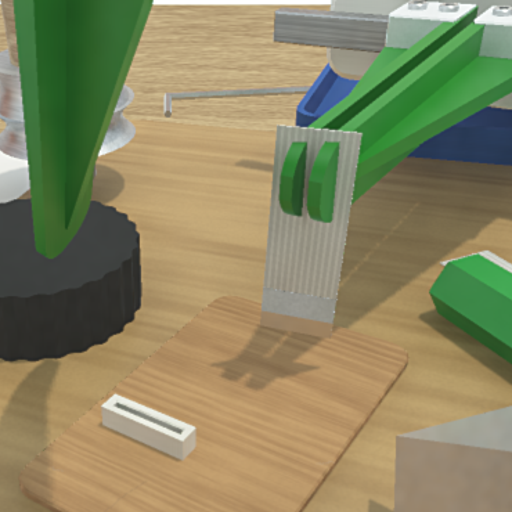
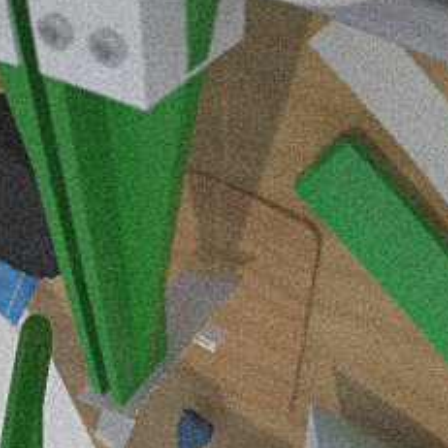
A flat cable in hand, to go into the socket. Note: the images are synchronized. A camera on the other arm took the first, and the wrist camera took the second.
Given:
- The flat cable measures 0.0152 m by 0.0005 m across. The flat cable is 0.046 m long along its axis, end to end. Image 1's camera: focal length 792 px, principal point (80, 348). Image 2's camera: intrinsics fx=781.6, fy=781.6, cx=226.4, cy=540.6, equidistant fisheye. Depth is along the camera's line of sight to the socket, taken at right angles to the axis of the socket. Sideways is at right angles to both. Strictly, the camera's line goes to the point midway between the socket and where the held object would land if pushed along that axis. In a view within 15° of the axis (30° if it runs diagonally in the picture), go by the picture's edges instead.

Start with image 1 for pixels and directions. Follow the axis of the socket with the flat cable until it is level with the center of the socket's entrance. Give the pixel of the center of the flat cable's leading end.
(293, 341)
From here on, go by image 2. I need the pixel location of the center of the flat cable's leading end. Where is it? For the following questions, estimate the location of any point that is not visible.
(218, 267)
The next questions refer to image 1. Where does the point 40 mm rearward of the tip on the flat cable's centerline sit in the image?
(315, 159)
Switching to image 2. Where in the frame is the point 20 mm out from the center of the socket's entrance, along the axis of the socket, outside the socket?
(143, 380)
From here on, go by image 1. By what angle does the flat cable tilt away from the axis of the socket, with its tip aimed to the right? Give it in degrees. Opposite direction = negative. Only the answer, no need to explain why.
-1
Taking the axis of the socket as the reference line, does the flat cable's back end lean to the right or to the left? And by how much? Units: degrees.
right, 1 degree
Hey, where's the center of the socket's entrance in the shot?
(147, 416)
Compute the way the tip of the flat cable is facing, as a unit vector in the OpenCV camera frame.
[0.07, 0.79, 0.60]
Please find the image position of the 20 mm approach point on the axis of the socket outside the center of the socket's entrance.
(144, 333)
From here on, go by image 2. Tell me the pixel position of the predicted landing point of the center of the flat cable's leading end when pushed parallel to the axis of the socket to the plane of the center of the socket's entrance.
(225, 260)
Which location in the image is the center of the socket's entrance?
(185, 332)
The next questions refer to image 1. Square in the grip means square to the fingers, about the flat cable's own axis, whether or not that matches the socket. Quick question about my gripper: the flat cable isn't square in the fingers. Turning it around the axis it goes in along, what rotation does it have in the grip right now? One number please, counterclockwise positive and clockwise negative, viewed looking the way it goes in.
14°
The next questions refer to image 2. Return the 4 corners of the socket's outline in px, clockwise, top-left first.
(162, 318), (209, 343), (209, 346), (163, 321)
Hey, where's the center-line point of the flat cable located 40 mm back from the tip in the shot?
(119, 388)
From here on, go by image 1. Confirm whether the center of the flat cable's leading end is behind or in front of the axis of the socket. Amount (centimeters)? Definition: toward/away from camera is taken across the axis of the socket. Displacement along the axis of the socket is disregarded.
behind, 2.76 cm
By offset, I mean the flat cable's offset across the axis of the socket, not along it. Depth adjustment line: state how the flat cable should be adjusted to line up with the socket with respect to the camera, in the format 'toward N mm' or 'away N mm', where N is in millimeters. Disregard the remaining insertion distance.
toward 27.6 mm
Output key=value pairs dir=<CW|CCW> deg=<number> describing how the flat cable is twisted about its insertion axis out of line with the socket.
dir=CCW deg=14
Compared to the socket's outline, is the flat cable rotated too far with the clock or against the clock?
against
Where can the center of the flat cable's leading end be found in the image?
(294, 331)
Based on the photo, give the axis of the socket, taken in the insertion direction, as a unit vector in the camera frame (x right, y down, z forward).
[0.08, 0.82, 0.57]
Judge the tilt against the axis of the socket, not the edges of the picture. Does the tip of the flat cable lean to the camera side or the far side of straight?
It leans to the far side, by 2°.
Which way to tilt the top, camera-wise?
Away from the camera.
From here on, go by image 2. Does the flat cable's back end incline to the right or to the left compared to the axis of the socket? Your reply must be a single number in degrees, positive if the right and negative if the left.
+2
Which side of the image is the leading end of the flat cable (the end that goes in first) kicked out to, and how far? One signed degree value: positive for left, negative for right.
2°
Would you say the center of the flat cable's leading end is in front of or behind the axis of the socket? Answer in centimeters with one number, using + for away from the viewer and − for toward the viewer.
-4.01
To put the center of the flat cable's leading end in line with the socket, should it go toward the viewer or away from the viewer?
away
